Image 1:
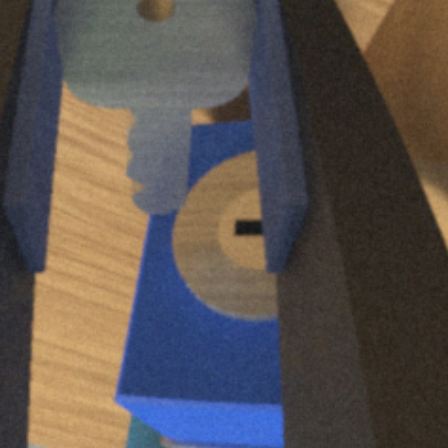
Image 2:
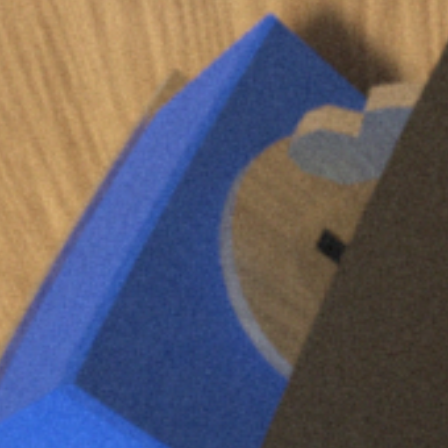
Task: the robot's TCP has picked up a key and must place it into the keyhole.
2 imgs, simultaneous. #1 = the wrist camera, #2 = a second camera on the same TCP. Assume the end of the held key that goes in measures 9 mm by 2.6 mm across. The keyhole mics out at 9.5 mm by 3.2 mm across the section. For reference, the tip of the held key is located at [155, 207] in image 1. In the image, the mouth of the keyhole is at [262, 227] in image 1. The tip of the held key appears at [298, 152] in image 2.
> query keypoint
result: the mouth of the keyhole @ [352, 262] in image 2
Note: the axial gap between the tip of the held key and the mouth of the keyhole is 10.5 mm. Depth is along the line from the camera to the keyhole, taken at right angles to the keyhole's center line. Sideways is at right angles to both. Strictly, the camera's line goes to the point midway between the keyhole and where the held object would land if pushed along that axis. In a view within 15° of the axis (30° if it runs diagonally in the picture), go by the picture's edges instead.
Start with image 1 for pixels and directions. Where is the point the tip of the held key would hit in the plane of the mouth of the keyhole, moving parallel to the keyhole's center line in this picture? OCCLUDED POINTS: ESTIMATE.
[174, 237]

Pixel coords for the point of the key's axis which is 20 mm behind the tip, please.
[155, 133]

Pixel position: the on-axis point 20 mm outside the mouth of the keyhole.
[237, 161]

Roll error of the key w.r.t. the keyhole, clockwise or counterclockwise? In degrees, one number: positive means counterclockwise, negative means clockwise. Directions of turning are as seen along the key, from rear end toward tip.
9.3

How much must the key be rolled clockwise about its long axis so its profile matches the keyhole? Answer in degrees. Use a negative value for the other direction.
9.3

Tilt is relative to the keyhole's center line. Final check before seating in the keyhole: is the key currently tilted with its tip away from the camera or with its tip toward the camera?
It is tilted with its tip 8.1° away from the camera.

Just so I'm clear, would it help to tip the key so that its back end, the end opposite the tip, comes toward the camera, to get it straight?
No

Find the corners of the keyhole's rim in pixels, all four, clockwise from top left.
[235, 219], [292, 218], [291, 235], [233, 236]

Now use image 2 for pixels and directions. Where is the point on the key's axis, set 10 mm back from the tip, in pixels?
[383, 131]

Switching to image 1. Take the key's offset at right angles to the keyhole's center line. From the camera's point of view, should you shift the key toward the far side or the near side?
The near side

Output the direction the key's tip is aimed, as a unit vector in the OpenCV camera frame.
[0.00, 0.65, 0.76]

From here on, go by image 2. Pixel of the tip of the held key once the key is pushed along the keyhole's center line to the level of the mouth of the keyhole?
[241, 191]

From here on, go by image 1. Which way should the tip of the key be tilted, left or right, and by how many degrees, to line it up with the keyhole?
Right, 15.7 degrees

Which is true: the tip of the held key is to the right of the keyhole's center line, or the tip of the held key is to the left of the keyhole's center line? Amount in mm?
13.7 mm left

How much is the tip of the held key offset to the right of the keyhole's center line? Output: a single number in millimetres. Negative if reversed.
-13.7

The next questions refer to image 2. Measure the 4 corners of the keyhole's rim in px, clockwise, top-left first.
[323, 225], [388, 276], [380, 299], [314, 248]

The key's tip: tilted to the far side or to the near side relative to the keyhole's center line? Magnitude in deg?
9.3° to the near side
